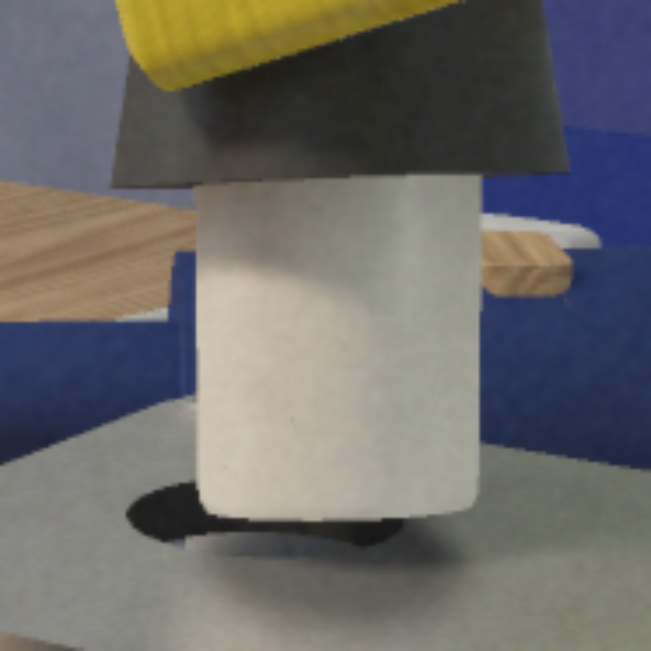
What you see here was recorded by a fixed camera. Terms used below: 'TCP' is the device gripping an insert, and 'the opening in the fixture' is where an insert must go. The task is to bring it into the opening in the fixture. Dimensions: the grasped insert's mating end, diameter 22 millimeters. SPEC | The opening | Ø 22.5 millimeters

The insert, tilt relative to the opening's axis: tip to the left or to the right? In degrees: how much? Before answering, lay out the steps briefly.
Tip at (337, 507)
30 mm back along its center line: (337, 115)
If it were straight, that would be at (357, 120)
The difference has a component of 19.8 px to the left
At about 13.27 px/mm, that's 19.8 / 13.27 = 1.5 mm
Its upper end leans asin(1.5 / 30) = 3° that way, so its tip points to the right
So: 3° right
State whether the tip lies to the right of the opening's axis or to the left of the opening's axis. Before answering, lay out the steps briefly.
Tip at (337, 507), opening at (264, 515)
Gap along the axis ≈ 2.2 mm
Pushed straight in, it lands at (336, 534)
Its miss has a component of 72.7 px to the right
Scale that way ≈ 12.48 px/mm
Offset = 72.7 / 12.48 = 5.8 mm
So: Right
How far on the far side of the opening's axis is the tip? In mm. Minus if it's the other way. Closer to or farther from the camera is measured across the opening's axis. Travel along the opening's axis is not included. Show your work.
Tip at (337, 507), opening at (264, 515)
Gap along the axis ≈ 2.2 mm
Pushed straight in, it lands at (336, 534)
Its miss has a component of 16.6 px nearer to the camera
Scale that way ≈ 3.65 px/mm
Offset = 16.6 / 3.65 = 4.5 mm
So: -4.5
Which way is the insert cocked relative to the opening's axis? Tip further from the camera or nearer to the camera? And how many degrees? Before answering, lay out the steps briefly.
If it were straight, the insert would be seen about 73° from end-on
It's seen about 85° from end-on
Its upper end leans 85 - 73 = 12° further from the camera, so its tip points nearer to the camera
So: 12° nearer
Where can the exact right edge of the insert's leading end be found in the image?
(470, 504)
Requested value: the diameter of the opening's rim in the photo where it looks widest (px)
276
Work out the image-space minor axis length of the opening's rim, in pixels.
80
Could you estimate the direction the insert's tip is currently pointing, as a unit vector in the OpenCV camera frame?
[0.03, 0.97, 0.23]
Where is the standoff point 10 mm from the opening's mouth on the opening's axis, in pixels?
(269, 395)
